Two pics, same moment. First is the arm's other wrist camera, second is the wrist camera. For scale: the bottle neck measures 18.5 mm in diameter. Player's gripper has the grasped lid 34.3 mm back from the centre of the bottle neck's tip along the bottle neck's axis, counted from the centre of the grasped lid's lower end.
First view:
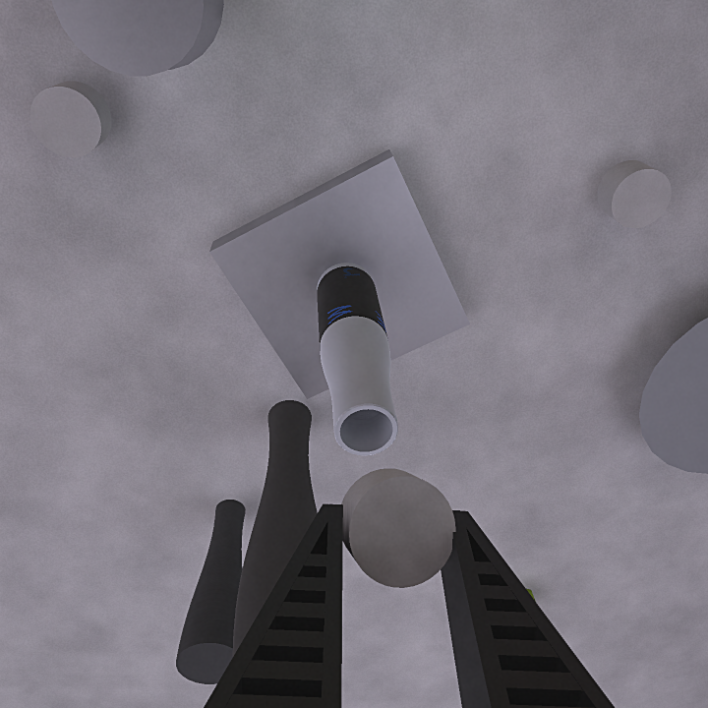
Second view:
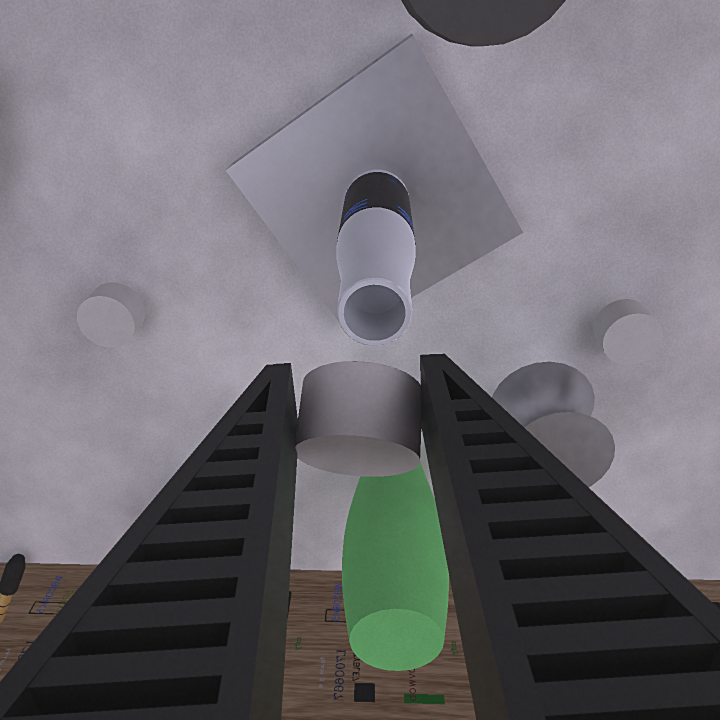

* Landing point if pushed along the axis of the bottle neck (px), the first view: [373, 431]
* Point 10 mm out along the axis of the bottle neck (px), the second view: [374, 331]
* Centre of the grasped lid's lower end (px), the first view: [387, 518]
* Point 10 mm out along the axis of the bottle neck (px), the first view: [369, 453]
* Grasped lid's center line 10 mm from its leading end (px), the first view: [398, 527]
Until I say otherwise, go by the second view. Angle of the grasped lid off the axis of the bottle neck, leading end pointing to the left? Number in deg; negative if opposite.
-2.5
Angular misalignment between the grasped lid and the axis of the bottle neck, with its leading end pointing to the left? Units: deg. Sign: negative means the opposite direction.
-2.5
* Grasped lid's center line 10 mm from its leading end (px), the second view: [358, 435]
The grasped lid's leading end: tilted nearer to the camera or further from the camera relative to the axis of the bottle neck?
Nearer
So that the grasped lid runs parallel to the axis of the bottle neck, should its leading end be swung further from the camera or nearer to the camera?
Further
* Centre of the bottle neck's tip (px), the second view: [374, 313]
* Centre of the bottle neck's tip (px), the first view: [366, 431]
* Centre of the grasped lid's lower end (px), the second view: [362, 387]
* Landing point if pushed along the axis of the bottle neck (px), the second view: [366, 313]
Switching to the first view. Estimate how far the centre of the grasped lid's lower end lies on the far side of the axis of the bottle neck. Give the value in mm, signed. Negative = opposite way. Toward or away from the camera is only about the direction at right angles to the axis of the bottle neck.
0.5
